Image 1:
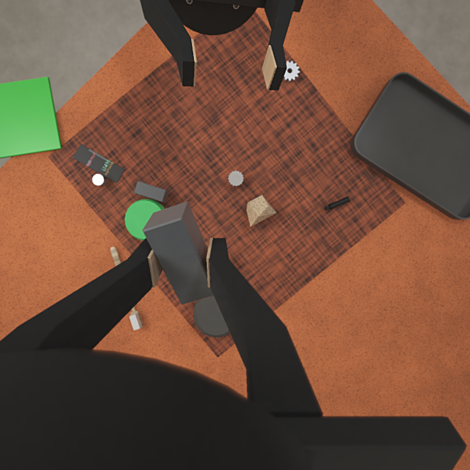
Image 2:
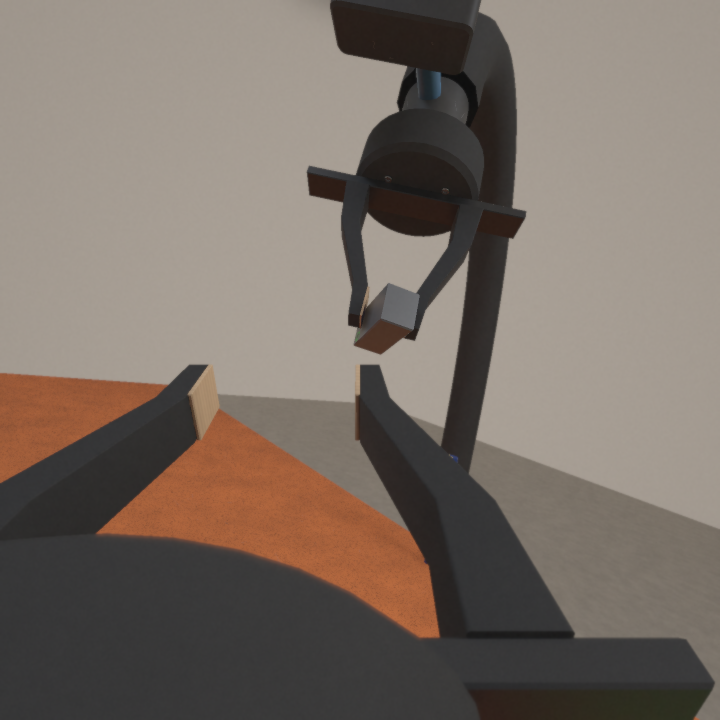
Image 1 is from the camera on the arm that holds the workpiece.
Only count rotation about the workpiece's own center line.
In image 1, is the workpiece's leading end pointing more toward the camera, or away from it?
away
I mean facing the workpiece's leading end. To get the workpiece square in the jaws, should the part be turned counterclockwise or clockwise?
counterclockwise
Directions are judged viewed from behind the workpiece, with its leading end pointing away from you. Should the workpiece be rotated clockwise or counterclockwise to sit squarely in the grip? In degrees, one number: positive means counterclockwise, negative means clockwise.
-18
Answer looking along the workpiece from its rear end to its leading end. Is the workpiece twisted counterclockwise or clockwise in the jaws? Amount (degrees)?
counterclockwise, 18°
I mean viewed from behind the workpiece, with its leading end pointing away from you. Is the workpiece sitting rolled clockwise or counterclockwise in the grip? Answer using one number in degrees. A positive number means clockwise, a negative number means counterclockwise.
-18
